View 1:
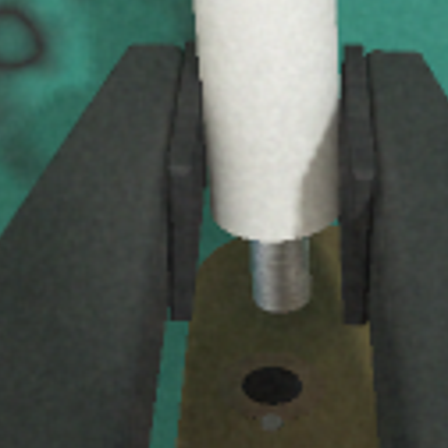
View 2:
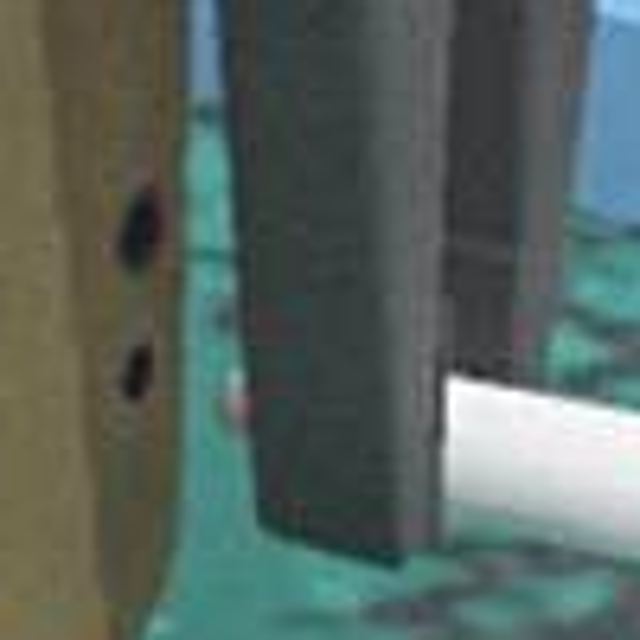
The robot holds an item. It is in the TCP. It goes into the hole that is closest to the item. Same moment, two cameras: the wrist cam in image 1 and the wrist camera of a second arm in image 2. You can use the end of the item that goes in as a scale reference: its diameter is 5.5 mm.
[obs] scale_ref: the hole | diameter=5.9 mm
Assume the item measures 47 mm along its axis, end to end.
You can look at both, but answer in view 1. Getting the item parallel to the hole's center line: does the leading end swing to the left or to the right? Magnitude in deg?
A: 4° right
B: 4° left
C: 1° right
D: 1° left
B
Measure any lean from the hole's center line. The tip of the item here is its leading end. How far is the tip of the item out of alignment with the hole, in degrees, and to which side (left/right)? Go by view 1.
4 degrees, right
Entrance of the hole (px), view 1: (272, 385)
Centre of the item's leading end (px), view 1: (282, 301)
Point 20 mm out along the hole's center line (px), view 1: (277, 212)
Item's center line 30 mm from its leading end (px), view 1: (265, 18)
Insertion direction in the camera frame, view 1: [-0.03, 0.90, 0.43]
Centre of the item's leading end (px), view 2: (225, 402)
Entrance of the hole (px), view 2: (138, 373)
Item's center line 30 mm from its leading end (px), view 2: (537, 467)
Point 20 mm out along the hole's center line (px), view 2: (329, 421)
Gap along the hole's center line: 9.8 mm
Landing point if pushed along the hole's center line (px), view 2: (134, 379)
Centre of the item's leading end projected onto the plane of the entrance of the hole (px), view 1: (279, 383)
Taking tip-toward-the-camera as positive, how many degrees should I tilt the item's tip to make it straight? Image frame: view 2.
-4 degrees
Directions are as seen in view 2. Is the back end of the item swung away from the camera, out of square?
Yes
